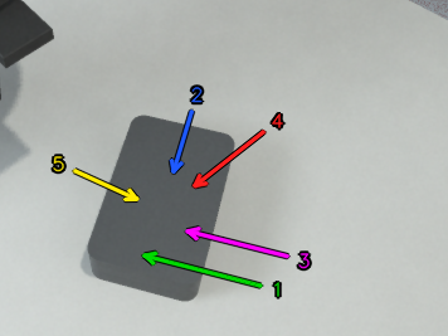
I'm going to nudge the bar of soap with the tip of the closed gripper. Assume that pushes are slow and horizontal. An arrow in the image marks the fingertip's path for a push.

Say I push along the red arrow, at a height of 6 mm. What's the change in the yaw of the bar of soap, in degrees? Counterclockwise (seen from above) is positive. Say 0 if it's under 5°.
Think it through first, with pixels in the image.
The push goes from (263, 132) to (194, 185).
In the image, it goes mostly left.
The center of mass is at (163, 205). Projected to the push's height, it's at (163, 210).
The push's line passes through the center of mass.
Pushing left, through the center of mass, slides it with almost no turn.
Answer: 0
